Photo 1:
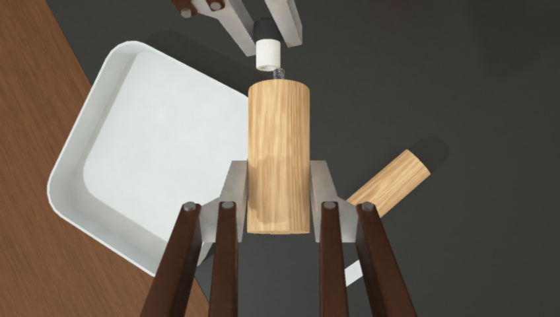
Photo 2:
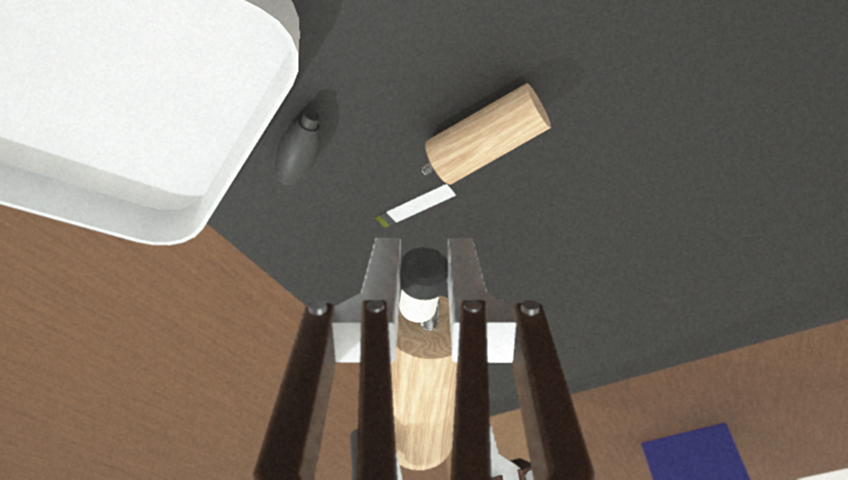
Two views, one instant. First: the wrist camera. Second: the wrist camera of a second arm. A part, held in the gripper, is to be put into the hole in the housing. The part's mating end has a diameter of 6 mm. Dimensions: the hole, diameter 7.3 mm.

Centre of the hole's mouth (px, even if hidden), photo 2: (417, 307)
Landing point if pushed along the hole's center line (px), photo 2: (431, 299)
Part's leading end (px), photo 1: (279, 70)
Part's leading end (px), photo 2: (431, 300)
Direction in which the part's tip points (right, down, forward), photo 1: [0.00, -0.97, 0.23]
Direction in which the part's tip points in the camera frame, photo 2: [0.06, -0.77, -0.63]
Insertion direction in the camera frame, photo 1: [0.00, -1.00, 0.05]
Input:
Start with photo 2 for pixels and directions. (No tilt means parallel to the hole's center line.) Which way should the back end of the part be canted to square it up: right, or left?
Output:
It should be canted left.
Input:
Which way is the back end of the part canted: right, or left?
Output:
It's canted right.
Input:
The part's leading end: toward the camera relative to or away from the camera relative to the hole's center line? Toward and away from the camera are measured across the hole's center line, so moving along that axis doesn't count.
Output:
Away
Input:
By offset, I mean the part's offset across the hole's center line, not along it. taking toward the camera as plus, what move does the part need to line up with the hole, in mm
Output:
+4.2 mm
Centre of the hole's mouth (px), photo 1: (268, 68)
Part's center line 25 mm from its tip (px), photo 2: (426, 349)
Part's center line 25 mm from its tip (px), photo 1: (278, 116)
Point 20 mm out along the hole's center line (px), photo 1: (268, 107)
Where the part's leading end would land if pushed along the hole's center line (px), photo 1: (279, 69)
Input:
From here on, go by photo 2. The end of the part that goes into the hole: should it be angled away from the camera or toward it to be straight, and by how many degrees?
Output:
Toward the camera, 9°
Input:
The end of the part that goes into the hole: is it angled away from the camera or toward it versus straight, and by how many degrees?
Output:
Away from the camera, 9°
